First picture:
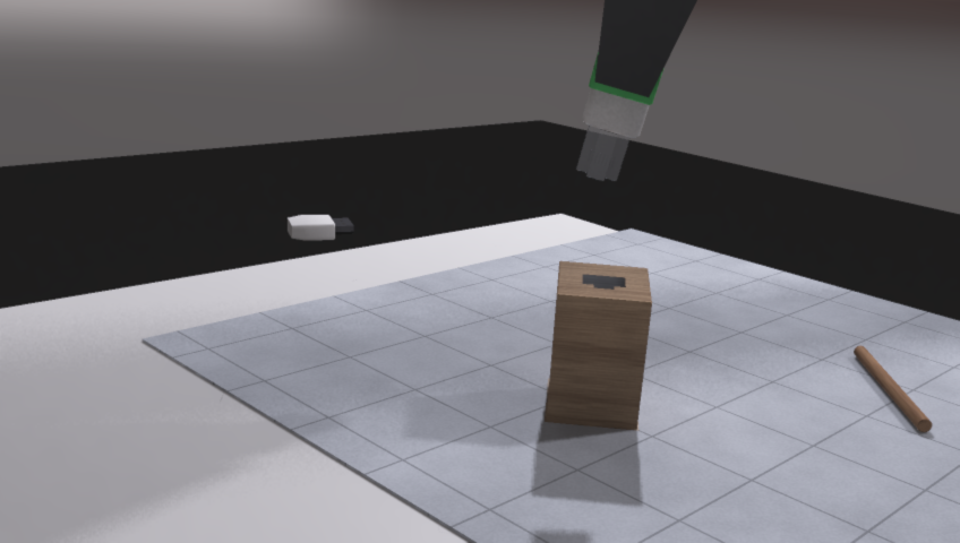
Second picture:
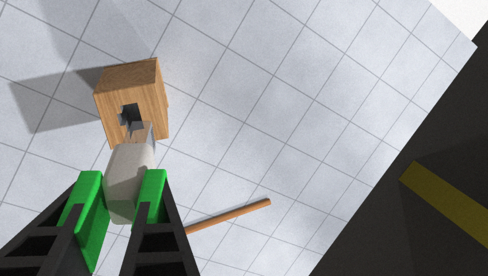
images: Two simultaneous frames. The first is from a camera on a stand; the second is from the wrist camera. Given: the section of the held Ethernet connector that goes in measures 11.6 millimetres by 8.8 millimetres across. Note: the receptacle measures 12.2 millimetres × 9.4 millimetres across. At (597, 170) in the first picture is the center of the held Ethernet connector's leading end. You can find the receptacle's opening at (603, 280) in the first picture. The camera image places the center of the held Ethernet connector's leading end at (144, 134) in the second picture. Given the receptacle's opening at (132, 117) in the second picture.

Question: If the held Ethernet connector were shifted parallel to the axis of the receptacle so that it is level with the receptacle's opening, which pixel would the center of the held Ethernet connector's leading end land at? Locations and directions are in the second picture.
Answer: (147, 104)
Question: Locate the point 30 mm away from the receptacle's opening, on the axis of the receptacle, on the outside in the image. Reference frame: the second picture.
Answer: (126, 149)
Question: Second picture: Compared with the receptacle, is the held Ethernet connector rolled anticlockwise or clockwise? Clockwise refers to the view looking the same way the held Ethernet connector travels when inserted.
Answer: clockwise
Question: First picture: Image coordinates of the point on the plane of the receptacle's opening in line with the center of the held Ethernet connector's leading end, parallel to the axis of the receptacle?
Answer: (588, 269)
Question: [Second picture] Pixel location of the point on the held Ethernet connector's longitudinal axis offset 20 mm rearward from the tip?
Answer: (133, 172)
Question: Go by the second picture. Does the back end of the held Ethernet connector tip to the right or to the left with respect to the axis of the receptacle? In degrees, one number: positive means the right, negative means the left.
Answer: -5.7
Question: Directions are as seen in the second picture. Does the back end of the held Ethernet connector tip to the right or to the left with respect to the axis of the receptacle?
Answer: left
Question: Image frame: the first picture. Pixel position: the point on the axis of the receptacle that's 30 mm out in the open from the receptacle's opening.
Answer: (614, 180)
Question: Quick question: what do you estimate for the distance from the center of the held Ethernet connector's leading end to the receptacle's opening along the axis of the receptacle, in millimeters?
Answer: 30.1
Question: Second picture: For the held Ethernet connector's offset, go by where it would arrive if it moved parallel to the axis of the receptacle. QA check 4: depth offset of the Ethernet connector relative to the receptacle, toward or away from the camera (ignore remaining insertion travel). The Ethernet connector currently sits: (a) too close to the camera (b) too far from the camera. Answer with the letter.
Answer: a
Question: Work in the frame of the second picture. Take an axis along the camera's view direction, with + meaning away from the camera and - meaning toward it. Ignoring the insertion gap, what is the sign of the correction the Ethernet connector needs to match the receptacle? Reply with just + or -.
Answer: +
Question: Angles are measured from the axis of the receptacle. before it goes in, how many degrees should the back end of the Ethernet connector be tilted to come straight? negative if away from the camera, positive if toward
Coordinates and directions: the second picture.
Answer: +13.0°
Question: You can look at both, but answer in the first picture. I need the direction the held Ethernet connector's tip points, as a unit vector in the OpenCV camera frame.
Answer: [-0.20, 0.82, 0.54]
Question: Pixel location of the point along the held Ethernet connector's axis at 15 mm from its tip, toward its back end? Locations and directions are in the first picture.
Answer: (612, 123)
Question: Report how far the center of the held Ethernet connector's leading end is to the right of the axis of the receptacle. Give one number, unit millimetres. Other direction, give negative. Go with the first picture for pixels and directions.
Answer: -4.7
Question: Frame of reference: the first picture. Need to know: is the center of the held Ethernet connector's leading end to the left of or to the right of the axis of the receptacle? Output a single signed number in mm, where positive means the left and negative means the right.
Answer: 4.7
